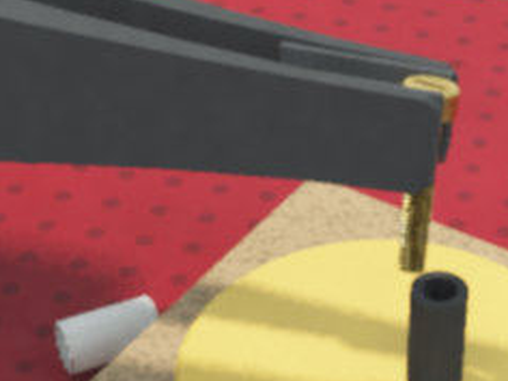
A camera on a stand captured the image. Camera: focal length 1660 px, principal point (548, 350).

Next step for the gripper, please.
Swing the held fastener's rear end 3° to the left and 15° nearer to the camera, pivoting on its bottom. Move the held fastener 4.0 mm to the right and 0.6 mm nearer to the camera. Then guide it straight in.
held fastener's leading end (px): (411, 268)
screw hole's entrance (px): (439, 289)
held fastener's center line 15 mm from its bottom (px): (422, 165)
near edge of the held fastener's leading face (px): (410, 274)
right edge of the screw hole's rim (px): (457, 290)
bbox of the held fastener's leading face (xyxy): [396, 261, 425, 274]
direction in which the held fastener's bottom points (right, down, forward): [-0.13, 0.88, 0.46]
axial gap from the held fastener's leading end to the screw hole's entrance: 3.0 mm
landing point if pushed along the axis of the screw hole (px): (410, 284)
